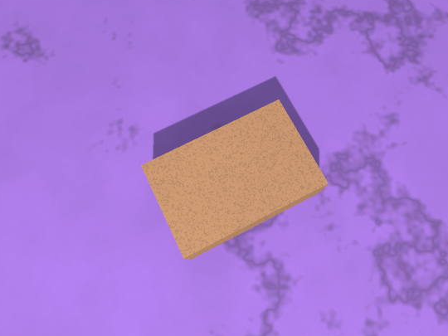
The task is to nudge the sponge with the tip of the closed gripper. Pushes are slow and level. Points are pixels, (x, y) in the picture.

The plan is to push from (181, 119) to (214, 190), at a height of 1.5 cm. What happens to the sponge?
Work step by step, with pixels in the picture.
In the picture, it goes mostly down.
The center of mass is at (234, 179).
The push's line passes left of the center of mass.
Pushing down, left of the center of mass, turns it counterclockwise.
Answer: It slides, and turns counterclockwise by about 25° (seen from above).
